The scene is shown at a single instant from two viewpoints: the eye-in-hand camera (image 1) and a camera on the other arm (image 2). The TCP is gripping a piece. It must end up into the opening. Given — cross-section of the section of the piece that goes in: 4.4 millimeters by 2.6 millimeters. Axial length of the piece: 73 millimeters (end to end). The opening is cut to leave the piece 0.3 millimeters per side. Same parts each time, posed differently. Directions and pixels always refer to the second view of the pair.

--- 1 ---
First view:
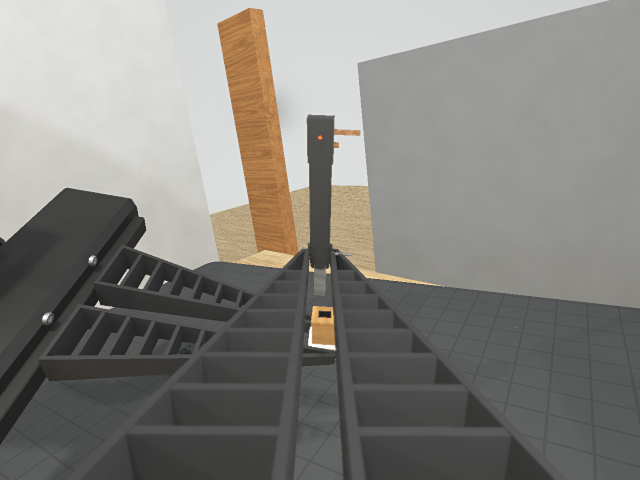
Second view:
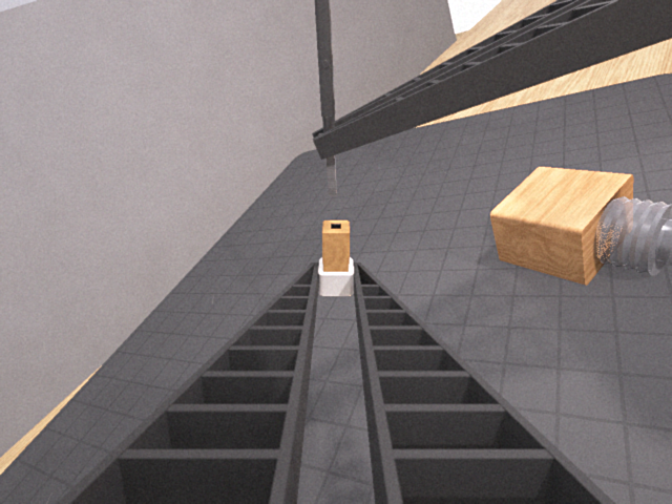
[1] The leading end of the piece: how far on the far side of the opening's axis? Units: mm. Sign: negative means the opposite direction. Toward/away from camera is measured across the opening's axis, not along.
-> -2.3

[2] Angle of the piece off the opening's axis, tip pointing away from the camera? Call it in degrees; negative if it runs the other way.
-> 0

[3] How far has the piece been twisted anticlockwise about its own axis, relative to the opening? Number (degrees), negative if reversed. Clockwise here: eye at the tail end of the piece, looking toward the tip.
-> -2

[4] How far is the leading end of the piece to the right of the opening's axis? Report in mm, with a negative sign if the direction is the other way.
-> -1.1

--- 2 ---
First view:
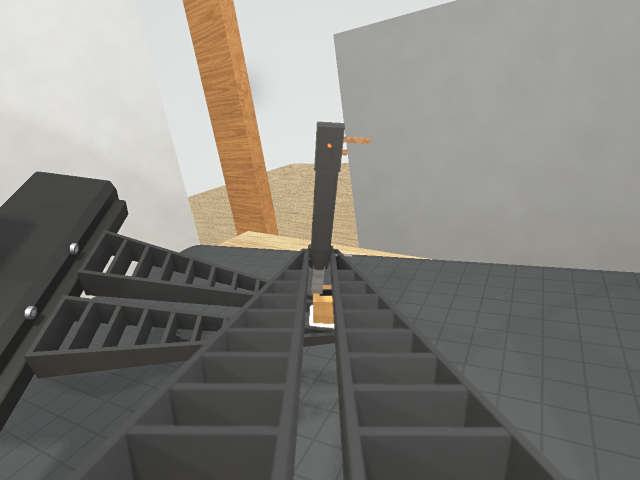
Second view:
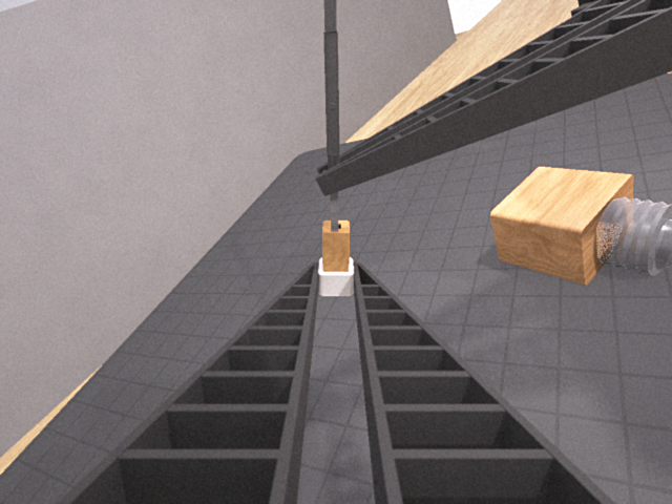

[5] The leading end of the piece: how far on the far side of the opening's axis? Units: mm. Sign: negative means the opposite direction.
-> -3.9

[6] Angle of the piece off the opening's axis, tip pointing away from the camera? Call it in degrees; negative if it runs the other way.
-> -3

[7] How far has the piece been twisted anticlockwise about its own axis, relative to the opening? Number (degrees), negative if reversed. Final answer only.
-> 0

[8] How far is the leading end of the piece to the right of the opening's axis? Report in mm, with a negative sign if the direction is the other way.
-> -0.4

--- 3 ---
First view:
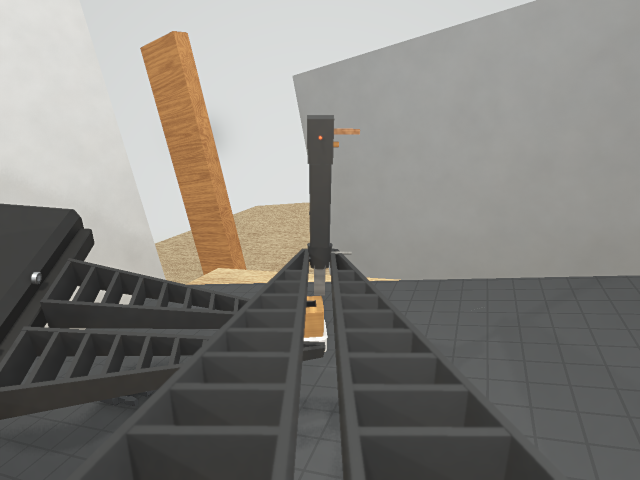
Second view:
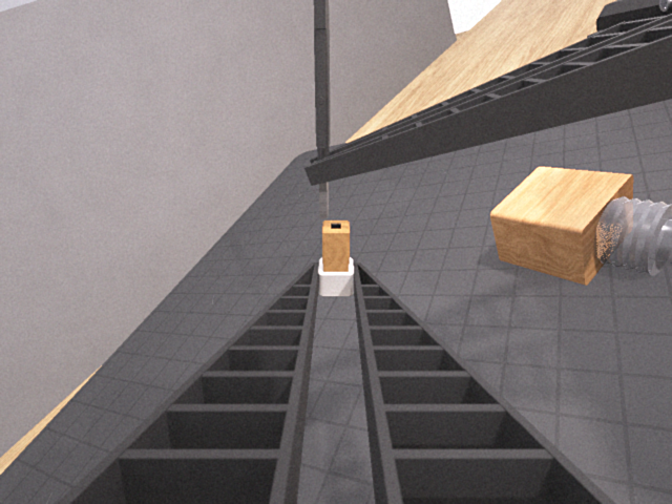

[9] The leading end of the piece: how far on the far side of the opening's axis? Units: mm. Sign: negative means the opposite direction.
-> +4.6

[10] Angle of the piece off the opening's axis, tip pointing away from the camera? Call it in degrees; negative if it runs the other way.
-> 0

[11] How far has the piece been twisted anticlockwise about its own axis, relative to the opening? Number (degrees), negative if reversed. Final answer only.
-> -6

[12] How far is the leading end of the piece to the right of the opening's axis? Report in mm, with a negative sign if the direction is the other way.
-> -4.1
